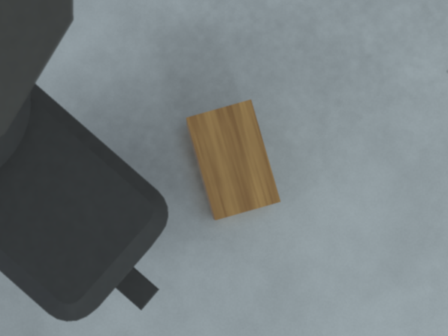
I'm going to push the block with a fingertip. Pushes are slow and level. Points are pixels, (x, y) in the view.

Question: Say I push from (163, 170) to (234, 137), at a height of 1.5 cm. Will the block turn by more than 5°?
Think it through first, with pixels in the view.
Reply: In the view, it goes mostly right.
The center of mass is at (231, 161).
The push's line passes above the center of mass.
Pushing right, above the center of mass, turns it clockwise.
Answer: Yes.
